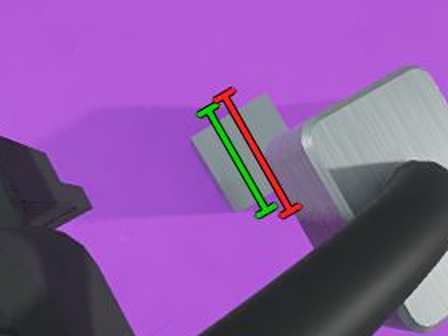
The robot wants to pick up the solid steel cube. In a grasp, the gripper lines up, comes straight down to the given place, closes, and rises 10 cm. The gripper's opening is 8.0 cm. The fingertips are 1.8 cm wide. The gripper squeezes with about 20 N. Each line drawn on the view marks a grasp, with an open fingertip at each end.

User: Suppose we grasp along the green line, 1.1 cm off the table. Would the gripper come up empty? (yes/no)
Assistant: no
